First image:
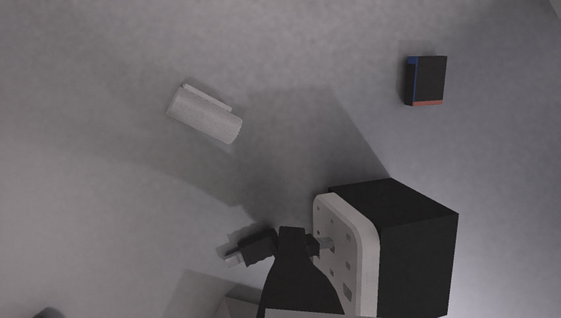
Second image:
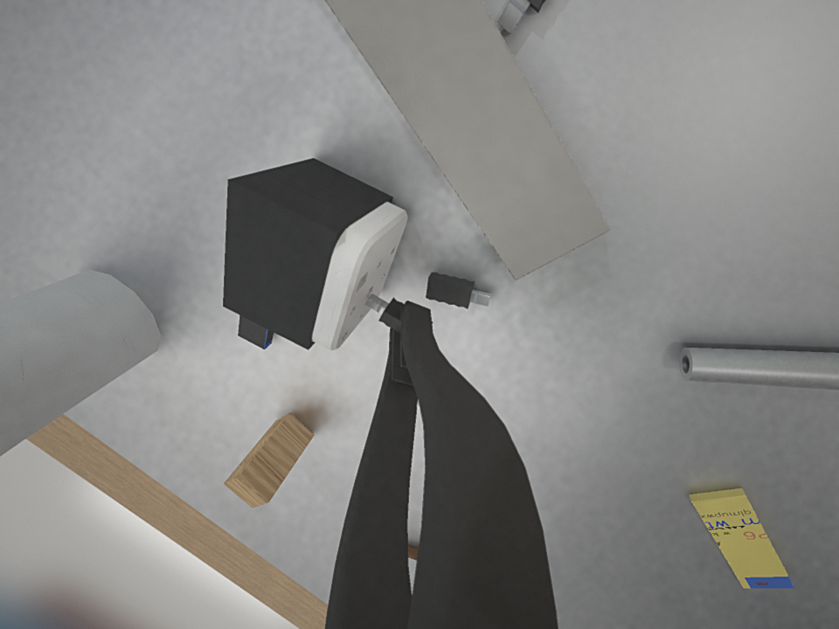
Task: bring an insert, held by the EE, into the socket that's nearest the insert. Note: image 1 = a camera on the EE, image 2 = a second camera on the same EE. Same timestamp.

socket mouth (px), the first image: (331, 247)
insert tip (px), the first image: (331, 242)
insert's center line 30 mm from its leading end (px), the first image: (273, 248)
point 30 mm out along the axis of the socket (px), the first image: (274, 259)
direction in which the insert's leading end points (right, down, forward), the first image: [0.95, -0.02, 0.30]
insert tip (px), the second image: (368, 298)
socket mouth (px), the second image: (370, 291)
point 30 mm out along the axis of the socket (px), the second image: (431, 322)
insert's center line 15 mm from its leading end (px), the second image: (397, 315)
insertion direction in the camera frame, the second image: [-0.89, -0.45, 0.04]
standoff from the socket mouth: 1 mm
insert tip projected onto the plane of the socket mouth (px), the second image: (367, 297)
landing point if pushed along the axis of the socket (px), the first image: (332, 242)
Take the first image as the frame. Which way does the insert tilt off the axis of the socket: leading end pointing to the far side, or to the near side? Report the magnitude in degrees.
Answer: far side, 3 degrees
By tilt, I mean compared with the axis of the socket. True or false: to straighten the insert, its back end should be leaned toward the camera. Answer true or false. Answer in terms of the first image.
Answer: false
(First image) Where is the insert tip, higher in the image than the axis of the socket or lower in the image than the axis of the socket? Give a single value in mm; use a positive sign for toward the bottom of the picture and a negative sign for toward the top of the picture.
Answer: -3
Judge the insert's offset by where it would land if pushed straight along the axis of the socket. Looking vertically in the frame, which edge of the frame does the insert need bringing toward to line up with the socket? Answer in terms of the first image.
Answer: The bottom edge
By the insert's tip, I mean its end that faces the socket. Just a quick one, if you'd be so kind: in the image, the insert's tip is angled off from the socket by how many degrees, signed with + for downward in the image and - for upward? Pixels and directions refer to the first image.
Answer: +5°
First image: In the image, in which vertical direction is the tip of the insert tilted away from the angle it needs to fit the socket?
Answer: Down
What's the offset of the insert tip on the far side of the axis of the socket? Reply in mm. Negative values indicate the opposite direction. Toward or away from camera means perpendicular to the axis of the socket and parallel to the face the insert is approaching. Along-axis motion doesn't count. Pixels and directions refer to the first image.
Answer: -2
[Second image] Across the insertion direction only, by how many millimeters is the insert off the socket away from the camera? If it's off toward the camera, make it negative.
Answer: +2 mm
